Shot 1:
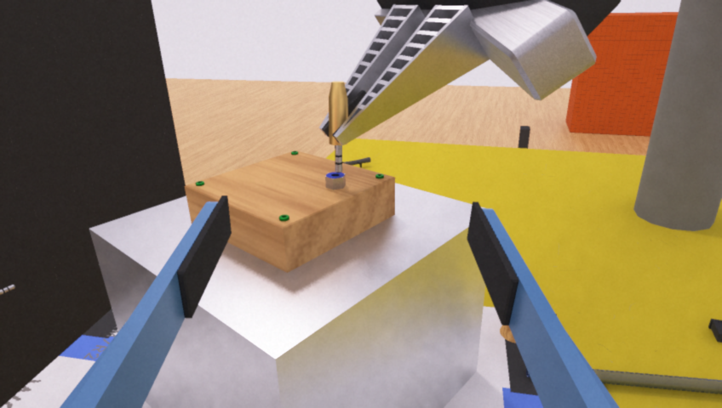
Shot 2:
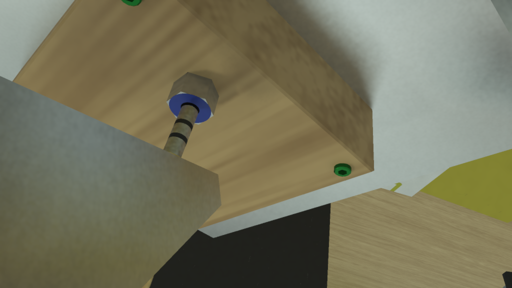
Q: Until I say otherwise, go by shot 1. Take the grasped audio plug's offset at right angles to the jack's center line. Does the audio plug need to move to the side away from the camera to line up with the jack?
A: Yes

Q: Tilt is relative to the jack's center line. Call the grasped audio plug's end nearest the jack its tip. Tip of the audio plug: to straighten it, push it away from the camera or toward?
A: Away

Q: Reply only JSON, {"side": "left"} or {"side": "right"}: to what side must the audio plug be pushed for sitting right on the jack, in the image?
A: {"side": "left"}

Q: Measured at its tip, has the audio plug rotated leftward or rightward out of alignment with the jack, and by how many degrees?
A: Leftward, 2°
